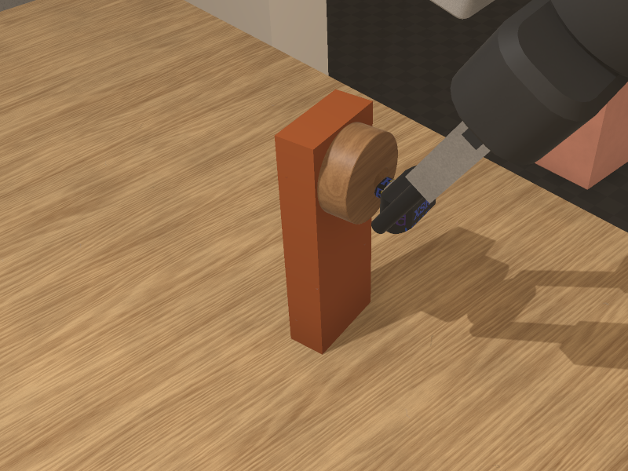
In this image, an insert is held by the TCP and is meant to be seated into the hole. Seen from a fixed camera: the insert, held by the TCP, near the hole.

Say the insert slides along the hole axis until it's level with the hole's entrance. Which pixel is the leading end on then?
(380, 185)

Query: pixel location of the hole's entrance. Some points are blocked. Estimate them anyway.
(381, 177)

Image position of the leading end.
(381, 186)

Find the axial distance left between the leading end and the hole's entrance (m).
0.0006 m

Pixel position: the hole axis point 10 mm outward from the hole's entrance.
(396, 183)

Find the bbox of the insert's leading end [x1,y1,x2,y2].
[374, 176, 388, 195]

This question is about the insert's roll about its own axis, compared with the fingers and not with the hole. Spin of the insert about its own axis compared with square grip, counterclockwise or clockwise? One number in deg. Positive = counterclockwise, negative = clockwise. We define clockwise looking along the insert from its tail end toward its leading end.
+4

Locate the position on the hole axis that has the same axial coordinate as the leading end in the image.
(382, 178)

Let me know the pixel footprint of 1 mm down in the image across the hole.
1.8

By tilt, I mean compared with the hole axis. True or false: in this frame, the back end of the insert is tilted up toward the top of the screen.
False

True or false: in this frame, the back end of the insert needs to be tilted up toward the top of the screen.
True

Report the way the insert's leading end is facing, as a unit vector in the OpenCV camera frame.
[-0.78, -0.42, 0.46]
